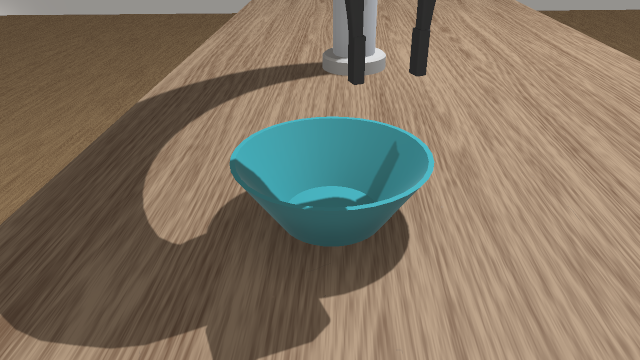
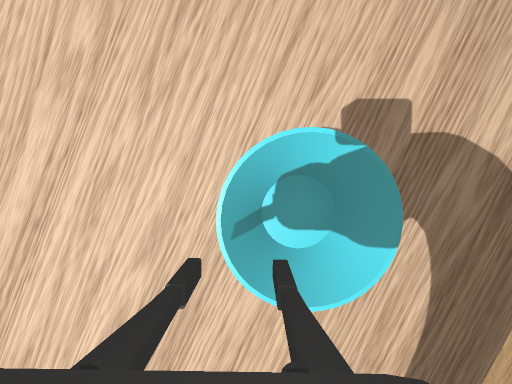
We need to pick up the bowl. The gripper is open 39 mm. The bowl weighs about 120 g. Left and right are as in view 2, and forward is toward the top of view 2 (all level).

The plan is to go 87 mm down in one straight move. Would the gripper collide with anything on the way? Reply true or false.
true
